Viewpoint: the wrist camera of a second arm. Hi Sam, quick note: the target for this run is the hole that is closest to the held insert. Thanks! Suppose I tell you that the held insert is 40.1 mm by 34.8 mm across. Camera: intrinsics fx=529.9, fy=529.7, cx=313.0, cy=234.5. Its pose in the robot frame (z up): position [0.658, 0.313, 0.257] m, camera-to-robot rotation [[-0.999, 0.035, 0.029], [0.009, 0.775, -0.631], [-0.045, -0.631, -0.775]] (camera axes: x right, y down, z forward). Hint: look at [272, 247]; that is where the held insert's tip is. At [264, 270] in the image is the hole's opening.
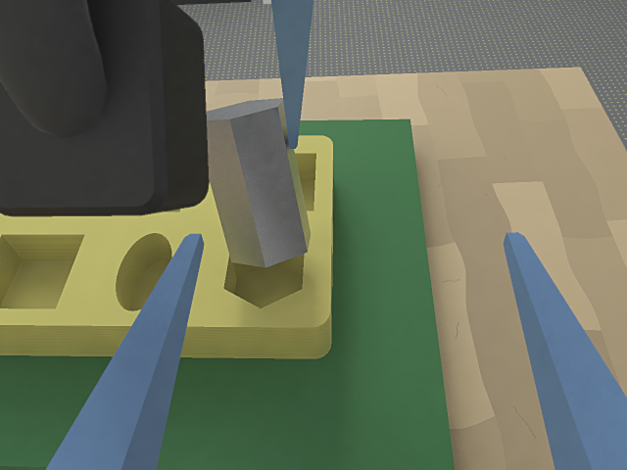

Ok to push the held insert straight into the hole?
No. Tilt the held insert's rear end 3 degrees right and 28 degrees closer to the camera, pivoting on its bottom. Move the held insert 5.3 mm left and 2.2 mm closer to the camera. Then push it straight in.

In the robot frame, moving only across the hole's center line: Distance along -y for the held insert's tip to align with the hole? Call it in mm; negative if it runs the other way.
-3.2

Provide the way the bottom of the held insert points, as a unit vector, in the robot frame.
[-0.13, 0.45, -0.88]

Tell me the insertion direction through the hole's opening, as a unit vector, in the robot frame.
[0.00, 0.00, -1.00]

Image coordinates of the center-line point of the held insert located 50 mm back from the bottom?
[247, 142]

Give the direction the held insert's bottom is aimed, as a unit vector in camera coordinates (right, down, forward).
[0.18, 0.90, 0.39]

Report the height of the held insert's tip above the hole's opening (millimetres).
13.2 mm

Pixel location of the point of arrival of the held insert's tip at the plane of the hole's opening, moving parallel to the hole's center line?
[275, 264]
